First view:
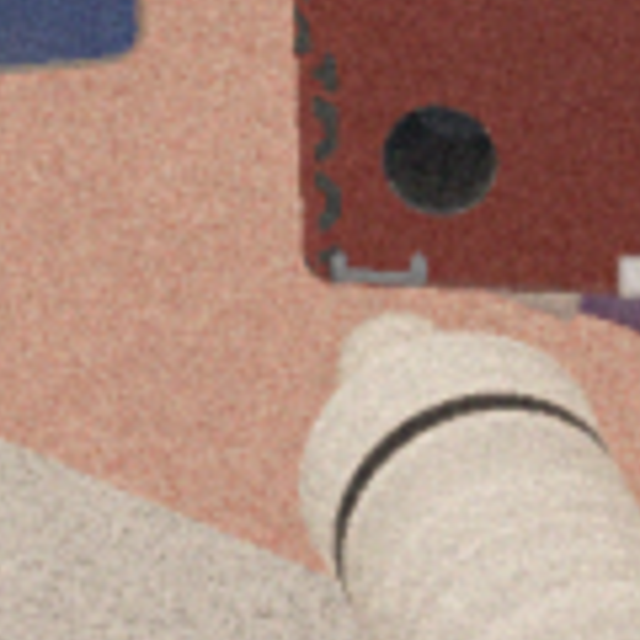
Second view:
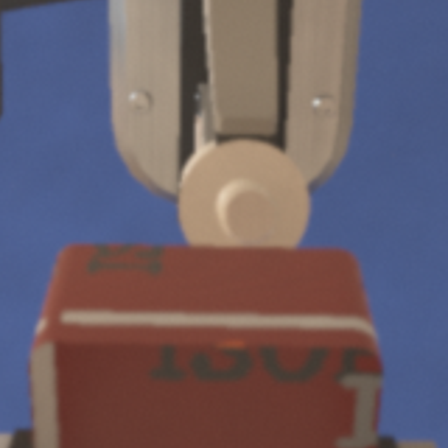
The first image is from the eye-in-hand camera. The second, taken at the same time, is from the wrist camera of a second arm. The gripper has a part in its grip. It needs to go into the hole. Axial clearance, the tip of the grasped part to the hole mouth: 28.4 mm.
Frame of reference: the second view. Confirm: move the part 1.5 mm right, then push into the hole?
No. That move goes the wrong way. Swing the part's rear end 2° right and 18° closer to the camera, pivoting on its tip. Move the part 1.5 mm left. Then guide it straight in.

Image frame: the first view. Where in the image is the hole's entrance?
(439, 160)

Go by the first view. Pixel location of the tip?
(390, 358)

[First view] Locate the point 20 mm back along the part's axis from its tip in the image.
(475, 517)

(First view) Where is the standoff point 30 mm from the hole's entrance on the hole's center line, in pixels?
(388, 346)

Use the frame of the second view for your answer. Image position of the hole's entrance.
(240, 340)

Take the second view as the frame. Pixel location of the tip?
(249, 215)

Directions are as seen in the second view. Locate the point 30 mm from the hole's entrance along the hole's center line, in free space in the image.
(236, 210)

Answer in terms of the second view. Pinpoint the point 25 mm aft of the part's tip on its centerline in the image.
(240, 201)

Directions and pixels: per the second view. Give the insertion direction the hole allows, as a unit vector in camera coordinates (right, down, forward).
[0.00, 0.49, -0.87]

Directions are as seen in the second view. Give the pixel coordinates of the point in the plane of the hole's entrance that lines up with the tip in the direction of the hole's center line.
(256, 339)

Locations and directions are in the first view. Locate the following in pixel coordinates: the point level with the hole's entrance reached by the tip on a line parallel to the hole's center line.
(438, 181)

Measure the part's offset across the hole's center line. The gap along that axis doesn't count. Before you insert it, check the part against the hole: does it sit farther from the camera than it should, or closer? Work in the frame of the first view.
Farther

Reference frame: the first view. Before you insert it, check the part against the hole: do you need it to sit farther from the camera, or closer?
Closer
